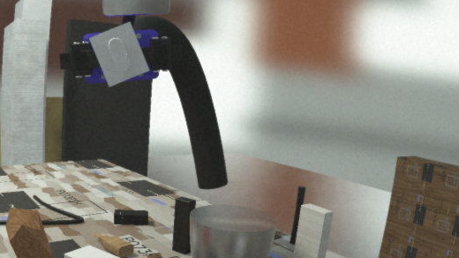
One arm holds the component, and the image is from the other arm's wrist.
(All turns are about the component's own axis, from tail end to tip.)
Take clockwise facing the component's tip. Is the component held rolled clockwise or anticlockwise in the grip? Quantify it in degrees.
18.9° anticlockwise
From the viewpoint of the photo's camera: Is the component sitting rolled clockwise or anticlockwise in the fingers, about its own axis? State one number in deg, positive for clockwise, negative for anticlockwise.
-18.9
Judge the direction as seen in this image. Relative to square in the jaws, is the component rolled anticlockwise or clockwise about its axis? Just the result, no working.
Anticlockwise
